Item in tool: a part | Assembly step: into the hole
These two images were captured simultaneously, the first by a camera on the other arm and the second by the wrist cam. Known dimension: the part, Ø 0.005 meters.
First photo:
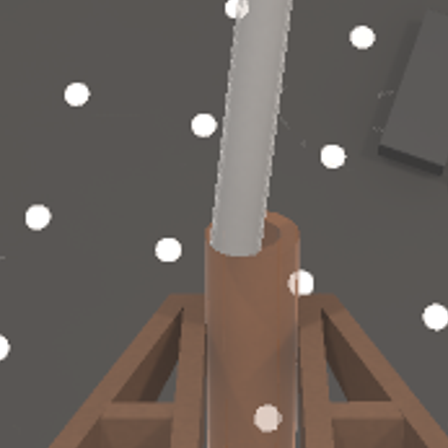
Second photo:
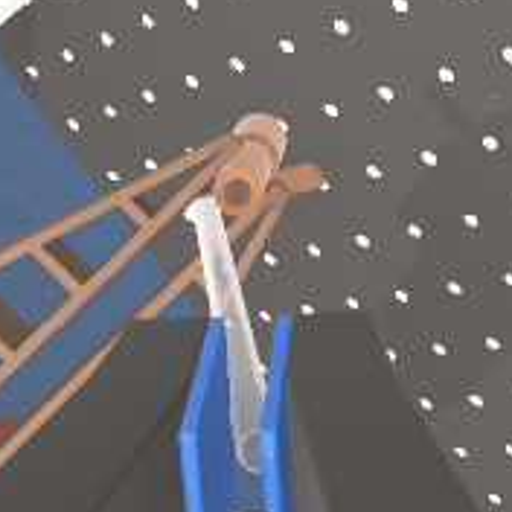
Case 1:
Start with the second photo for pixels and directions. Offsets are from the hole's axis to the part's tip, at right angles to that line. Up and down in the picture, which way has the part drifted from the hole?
Down
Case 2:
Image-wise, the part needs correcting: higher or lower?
Higher
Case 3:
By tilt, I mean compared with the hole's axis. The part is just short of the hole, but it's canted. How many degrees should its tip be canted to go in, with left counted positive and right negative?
-9°
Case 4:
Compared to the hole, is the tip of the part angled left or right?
Left.
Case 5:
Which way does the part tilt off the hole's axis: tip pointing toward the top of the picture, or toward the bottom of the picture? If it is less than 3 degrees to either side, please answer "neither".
neither
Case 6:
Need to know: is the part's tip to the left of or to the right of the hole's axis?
Left
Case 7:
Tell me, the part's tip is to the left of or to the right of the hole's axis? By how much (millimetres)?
Left, 5.8 mm
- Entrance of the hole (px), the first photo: [252, 233]
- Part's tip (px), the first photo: [235, 245]
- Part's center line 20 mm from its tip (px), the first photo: [258, 53]
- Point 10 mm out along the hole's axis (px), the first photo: [252, 147]
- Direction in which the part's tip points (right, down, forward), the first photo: [-0.11, 0.94, 0.31]
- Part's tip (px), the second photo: [206, 211]
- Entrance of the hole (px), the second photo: [237, 192]
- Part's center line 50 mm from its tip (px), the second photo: [221, 281]
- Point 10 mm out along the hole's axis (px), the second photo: [232, 204]
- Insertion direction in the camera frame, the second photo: [0.02, -0.19, 0.98]
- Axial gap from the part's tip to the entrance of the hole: 2.5 mm
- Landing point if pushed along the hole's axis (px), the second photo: [207, 208]
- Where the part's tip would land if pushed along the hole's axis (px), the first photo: [235, 267]
